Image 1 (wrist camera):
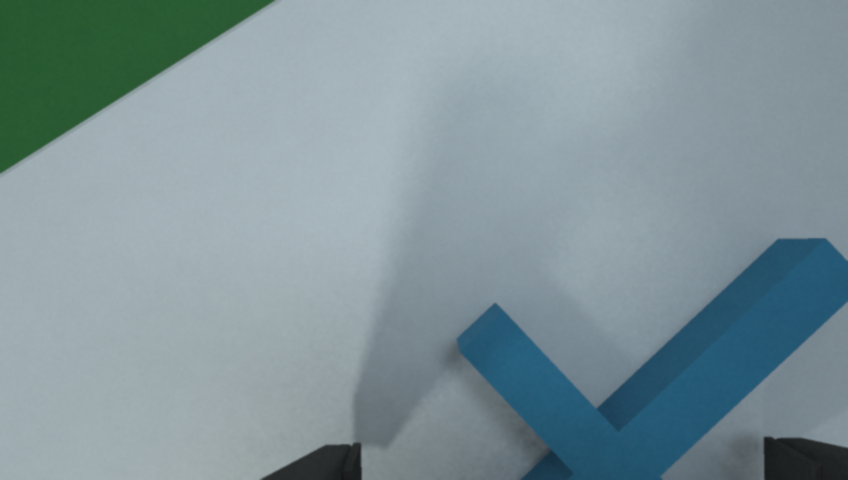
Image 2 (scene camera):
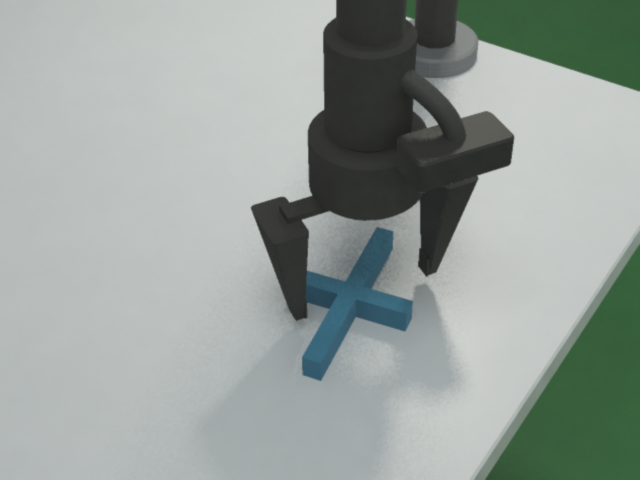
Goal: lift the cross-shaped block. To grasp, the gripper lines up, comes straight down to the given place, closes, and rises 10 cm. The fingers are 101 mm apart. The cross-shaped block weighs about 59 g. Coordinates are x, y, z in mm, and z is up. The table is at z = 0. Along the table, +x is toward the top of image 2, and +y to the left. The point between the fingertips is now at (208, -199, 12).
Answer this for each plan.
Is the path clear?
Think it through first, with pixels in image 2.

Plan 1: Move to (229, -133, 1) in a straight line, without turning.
Path of the gripper's tip: (364, 291) to (279, 283)
Height above the table: 12 mm to 1 mm
After 30 mm, a finger hits the cross-shaped block at (382, 250).
Answer: No.
